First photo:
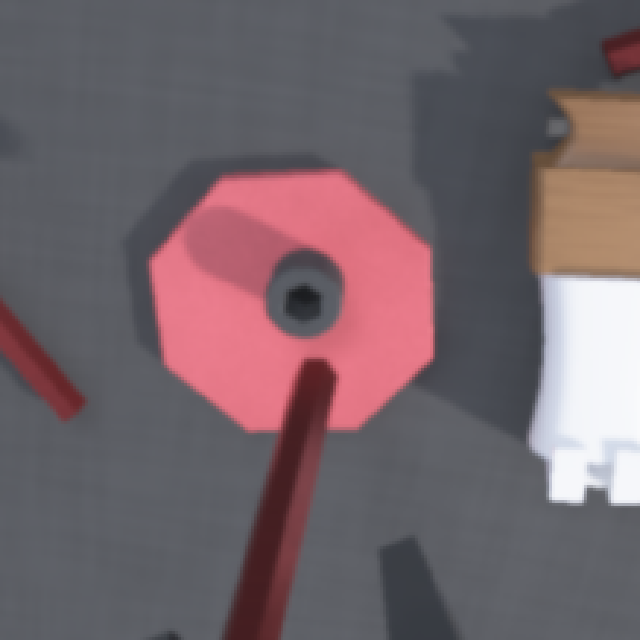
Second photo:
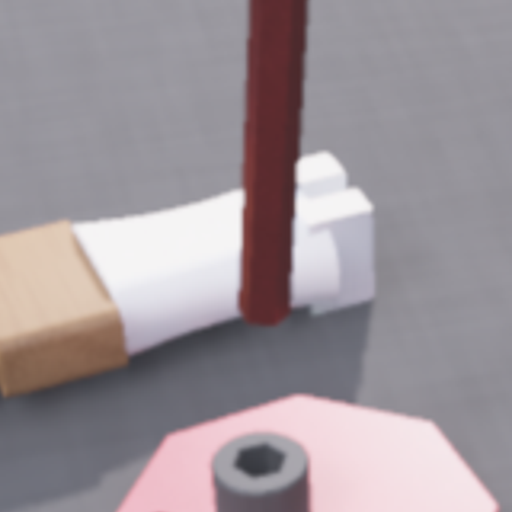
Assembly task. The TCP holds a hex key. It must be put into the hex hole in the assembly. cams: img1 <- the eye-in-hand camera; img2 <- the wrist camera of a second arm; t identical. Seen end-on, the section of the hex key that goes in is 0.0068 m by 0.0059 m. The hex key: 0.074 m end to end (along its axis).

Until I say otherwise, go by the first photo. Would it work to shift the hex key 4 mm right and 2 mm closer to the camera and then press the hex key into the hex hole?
No. That move goes the wrong way. Swing the hex key's tail end 5.1° closer to the camera, pivoting on its tip. Turn it 22.6° counterclockwise, as seen from its tail end. Shift the hex key 4 mm left and 2 mm closer to the camera. Then guide it straight in.
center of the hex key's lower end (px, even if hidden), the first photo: [316, 374]
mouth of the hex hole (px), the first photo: [302, 304]
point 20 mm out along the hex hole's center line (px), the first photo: [291, 355]
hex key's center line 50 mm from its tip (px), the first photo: [263, 587]
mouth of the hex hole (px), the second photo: [259, 460]
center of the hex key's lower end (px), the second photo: [263, 313]
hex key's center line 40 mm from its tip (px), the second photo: [277, 31]
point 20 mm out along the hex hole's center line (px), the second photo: [250, 335]
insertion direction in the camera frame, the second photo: [-0.01, 0.77, 0.64]
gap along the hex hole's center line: 20 mm
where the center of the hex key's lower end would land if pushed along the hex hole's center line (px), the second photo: [272, 437]
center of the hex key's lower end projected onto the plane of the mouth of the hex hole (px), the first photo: [325, 322]
